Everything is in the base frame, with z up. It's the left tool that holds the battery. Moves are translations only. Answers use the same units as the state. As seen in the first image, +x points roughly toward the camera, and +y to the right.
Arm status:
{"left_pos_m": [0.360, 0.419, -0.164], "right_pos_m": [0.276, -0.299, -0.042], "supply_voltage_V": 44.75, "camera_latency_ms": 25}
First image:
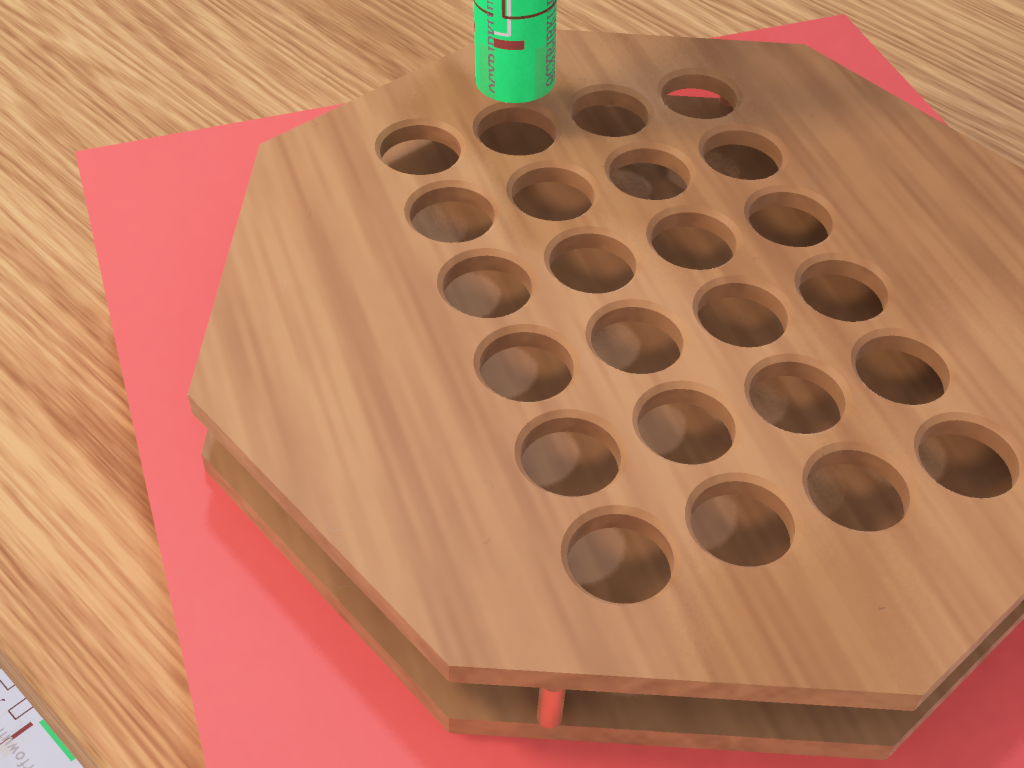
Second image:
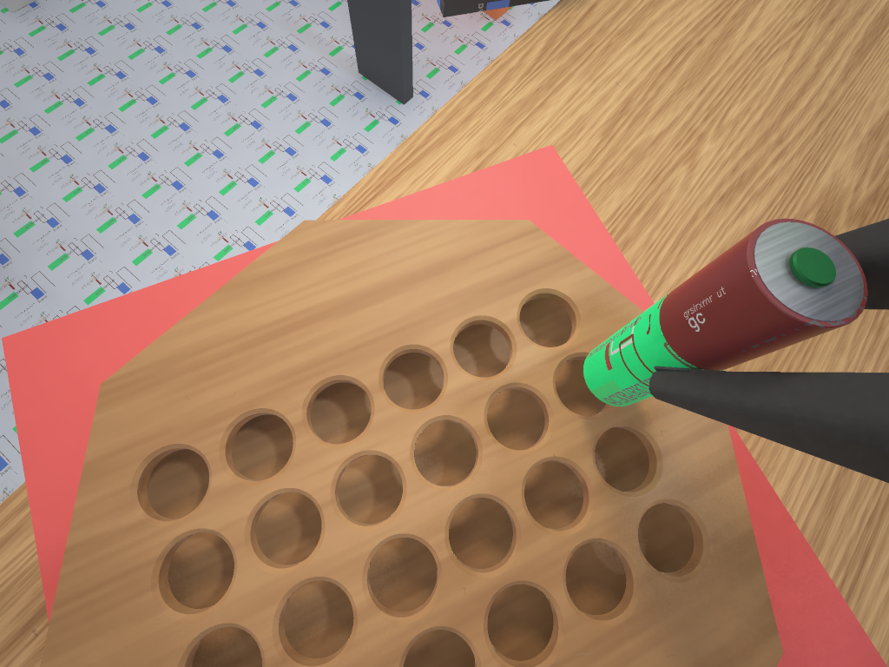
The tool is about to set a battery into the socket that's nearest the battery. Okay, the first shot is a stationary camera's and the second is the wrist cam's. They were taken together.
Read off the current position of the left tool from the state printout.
[0.360, 0.419, -0.164]
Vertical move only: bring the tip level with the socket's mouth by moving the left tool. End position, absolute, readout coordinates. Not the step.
[0.360, 0.419, -0.175]
